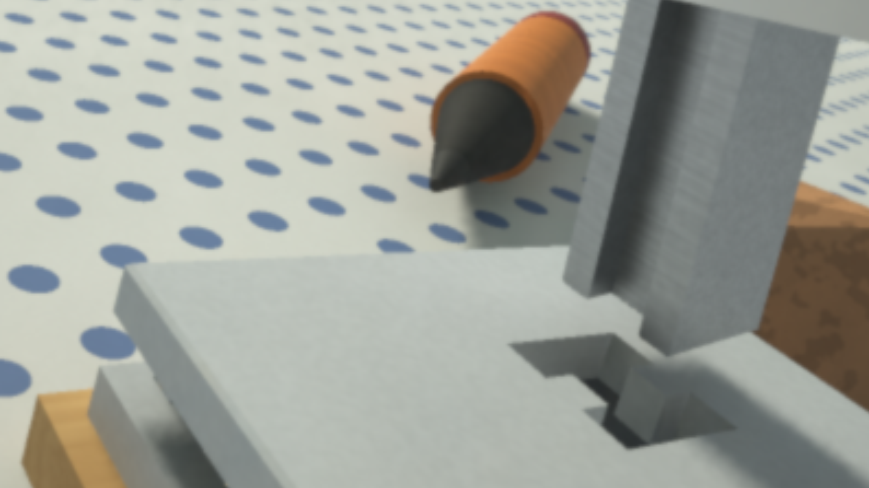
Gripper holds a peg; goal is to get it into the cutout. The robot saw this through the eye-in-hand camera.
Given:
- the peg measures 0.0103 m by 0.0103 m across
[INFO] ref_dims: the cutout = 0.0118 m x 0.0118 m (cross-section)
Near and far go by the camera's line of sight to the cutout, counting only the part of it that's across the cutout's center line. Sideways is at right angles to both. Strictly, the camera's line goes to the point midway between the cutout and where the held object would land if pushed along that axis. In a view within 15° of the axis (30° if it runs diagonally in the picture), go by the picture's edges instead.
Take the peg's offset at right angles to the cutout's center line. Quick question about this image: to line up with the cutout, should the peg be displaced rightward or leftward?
It should be displaced leftward.
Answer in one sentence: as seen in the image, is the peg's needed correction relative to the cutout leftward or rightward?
Its needed correction is leftward.
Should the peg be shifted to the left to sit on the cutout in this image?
Yes
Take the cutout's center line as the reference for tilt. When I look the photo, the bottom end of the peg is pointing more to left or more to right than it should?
right
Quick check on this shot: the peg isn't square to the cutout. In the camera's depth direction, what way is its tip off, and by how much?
Away from the camera, 5°
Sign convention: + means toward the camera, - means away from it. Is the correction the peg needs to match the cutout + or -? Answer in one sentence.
The correction is +.
